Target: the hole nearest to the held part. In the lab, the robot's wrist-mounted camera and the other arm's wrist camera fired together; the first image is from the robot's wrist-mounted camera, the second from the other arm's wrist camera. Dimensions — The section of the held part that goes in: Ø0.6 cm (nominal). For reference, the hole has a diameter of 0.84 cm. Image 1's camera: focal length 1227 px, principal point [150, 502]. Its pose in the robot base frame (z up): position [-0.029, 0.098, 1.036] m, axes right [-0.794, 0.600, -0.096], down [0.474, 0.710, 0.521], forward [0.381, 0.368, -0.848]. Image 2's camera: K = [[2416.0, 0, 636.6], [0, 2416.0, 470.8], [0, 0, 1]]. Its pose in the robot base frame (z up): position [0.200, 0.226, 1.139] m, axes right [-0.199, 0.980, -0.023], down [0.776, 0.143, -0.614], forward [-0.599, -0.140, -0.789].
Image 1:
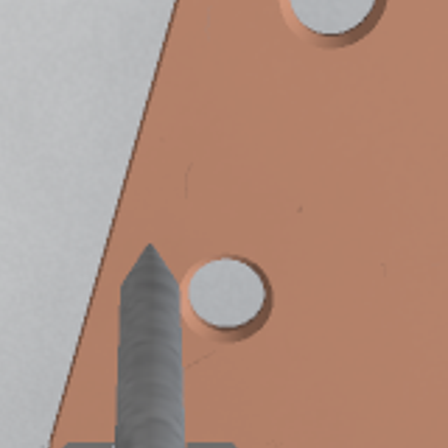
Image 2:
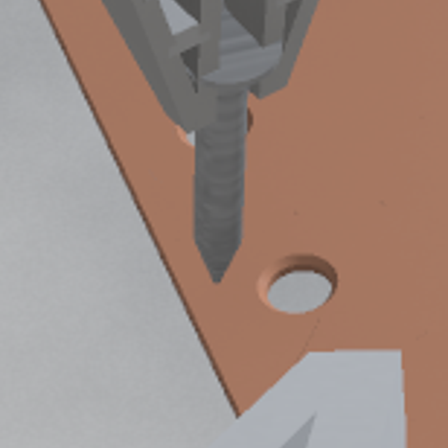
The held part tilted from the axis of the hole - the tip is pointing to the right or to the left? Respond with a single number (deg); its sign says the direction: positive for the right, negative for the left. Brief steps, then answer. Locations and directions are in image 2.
Tip at [216, 281]
30 mm back along its center line: [220, 122]
If it were straight, that would be at [175, 108]
The difference has a component of 41.5 px to the right
At about 8.63 px/mm, that's 41.5 / 8.63 = 4.8 mm
Its rear end leans asin(4.8 / 30) = 9° that way, so its tip points to the left
So: -9
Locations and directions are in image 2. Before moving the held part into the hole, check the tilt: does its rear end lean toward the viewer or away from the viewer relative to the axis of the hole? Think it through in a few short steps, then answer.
If it were straight, the held part would be seen about 44° from end-on
It's seen about 38° from end-on
Its rear end leans 44 - 38 = 6° toward the viewer, so its tip points away from the viewer
So: Toward
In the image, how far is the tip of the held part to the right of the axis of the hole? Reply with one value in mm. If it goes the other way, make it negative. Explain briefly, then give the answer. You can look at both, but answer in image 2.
Tip at [216, 281], hole at [297, 283]
Gap along the axis ≈ 1.5 mm
Pushed straight in, it lands at [218, 289]
Its miss has a component of 78.7 px to the left
Scale that way ≈ 7.91 px/mm
Offset = 78.7 / 7.91 = 9.9 mm
So: -9.9
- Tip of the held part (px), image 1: [150, 247]
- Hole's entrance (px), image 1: [225, 299]
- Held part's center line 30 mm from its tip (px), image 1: [150, 421]
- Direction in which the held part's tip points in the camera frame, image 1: [0.00, -0.66, 0.75]
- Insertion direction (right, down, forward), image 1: [0.10, -0.52, 0.85]
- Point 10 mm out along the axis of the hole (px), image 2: [287, 229]
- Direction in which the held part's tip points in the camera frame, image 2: [-0.16, 0.56, 0.82]
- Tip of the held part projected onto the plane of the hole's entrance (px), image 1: [151, 243]
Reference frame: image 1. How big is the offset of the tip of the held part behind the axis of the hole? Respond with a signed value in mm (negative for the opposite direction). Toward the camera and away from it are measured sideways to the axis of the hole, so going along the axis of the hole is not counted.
-4.7
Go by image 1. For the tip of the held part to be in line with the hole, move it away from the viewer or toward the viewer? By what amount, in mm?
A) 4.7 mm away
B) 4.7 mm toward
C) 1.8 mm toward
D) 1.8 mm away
A
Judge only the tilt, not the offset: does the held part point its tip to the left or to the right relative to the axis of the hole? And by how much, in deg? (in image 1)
Left, 7 degrees
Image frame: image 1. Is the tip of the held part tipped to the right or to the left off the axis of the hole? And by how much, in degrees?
Left, 7 degrees
